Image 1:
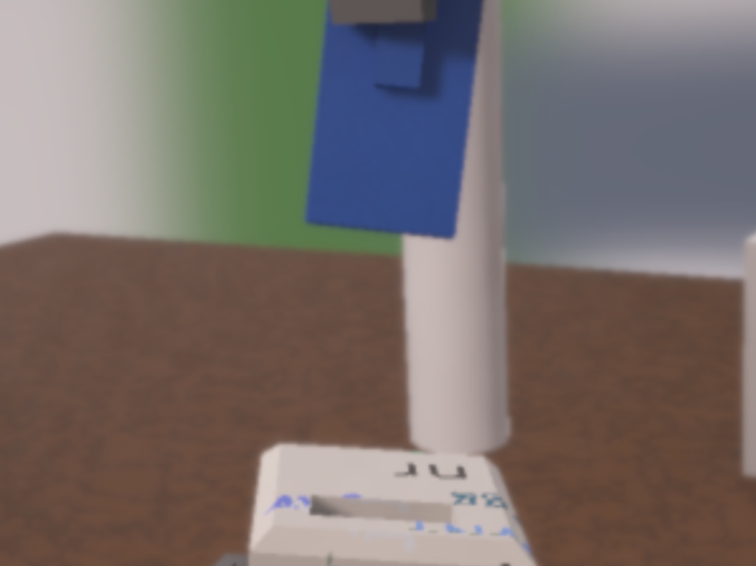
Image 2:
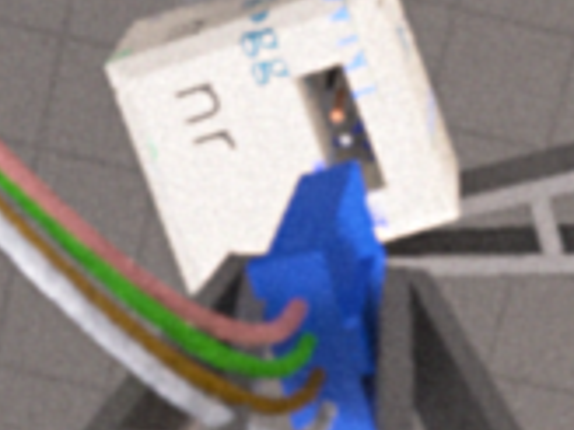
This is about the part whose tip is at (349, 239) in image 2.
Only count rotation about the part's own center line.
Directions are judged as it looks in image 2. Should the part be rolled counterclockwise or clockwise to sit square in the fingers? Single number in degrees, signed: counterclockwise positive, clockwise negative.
-20
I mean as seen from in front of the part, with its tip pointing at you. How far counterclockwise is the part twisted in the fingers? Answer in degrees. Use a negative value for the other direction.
-20
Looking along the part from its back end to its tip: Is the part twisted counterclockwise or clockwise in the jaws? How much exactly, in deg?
Counterclockwise, 20°
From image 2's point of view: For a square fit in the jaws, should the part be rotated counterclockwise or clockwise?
Clockwise
